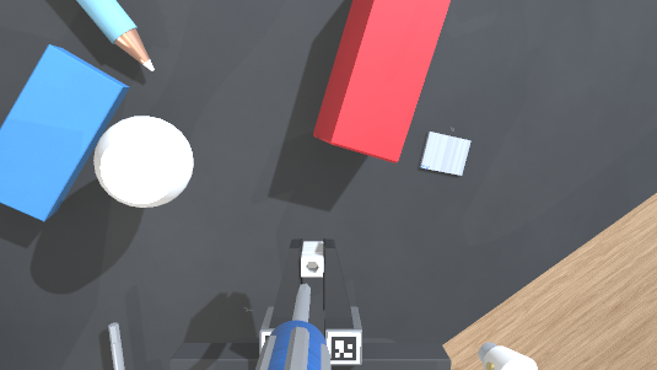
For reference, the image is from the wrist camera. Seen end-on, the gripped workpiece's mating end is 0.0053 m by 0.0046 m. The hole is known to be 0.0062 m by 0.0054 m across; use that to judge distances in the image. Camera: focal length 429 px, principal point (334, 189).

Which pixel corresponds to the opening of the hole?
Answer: (311, 267)
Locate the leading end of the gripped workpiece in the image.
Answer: (304, 289)
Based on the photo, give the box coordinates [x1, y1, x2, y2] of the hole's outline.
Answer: [305, 262, 318, 273]
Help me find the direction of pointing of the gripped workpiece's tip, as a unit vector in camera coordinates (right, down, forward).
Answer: [-0.03, -0.06, 1.00]
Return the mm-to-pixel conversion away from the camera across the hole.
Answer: 2.1
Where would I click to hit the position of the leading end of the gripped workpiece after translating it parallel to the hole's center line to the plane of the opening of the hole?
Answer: (306, 270)
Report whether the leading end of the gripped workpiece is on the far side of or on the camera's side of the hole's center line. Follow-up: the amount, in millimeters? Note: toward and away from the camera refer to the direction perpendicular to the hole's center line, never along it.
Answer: Far side, 2 mm
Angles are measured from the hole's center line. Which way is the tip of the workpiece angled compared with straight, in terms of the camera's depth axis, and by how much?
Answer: Away from the camera, 8.1°
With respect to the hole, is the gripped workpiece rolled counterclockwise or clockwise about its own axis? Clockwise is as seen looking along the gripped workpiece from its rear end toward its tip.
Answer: Counterclockwise
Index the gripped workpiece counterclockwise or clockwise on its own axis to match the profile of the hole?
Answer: Clockwise
